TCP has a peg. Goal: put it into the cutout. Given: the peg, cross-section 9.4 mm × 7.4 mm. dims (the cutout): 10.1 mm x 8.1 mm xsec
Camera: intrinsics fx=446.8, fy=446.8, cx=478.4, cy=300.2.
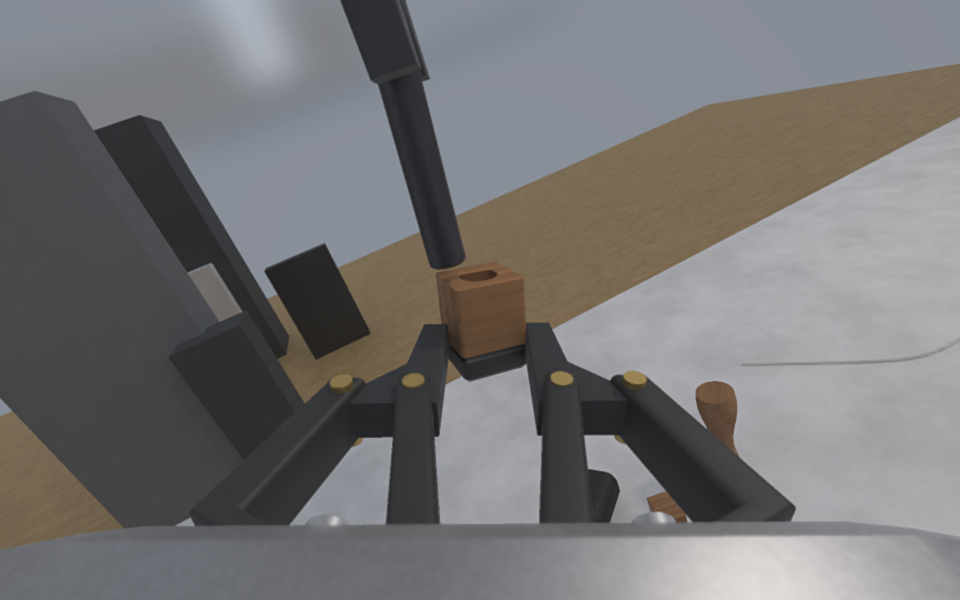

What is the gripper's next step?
Tilt the peg's rear end 9° right and 3° away from the camera, pivoting on its leading end. Turn it 20° counterclockwise, as seen from its rear end. Shift the peg 7.4 mm right and 2.6 mm away from the camera. Then push it straight in.
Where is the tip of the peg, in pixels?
[448, 263]
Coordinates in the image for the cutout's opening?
[478, 275]
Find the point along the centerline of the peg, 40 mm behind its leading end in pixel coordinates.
[402, 92]
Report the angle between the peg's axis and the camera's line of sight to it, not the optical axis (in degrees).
72°
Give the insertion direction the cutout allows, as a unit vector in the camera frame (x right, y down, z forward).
[0.07, 0.93, 0.35]
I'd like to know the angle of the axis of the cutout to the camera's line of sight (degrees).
73°
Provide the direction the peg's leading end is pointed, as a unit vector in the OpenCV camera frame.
[0.22, 0.89, 0.40]
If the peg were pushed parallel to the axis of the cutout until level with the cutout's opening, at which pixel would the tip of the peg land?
[450, 280]
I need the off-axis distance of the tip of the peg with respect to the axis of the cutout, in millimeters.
7.8 mm
